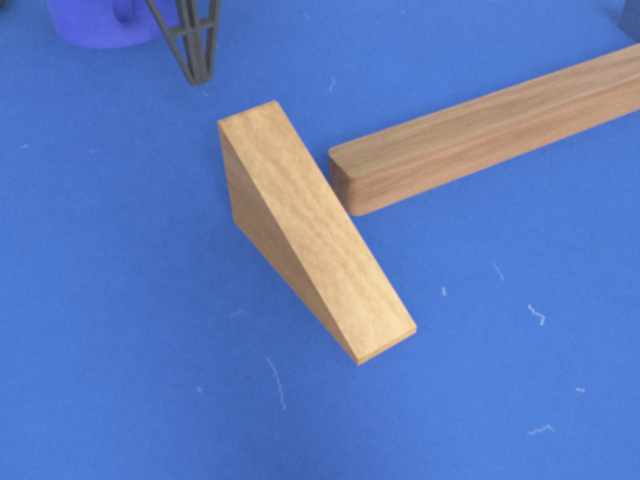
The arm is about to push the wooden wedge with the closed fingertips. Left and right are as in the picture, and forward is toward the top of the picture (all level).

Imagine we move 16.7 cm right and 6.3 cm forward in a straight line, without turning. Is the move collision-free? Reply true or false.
true
